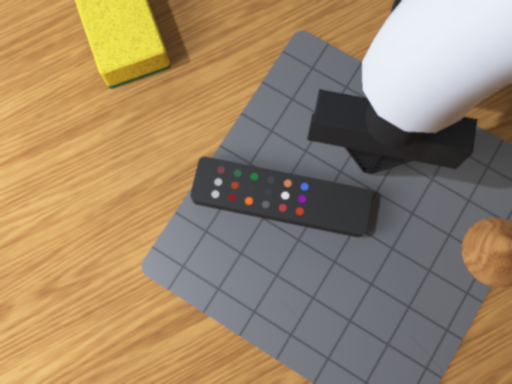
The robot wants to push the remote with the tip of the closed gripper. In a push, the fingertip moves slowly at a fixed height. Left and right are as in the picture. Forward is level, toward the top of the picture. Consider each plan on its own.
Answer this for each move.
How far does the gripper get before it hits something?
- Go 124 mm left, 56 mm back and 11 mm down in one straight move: About 28 mm
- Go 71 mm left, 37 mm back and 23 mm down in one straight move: About 28 mm
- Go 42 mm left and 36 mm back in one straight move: About 22 mm
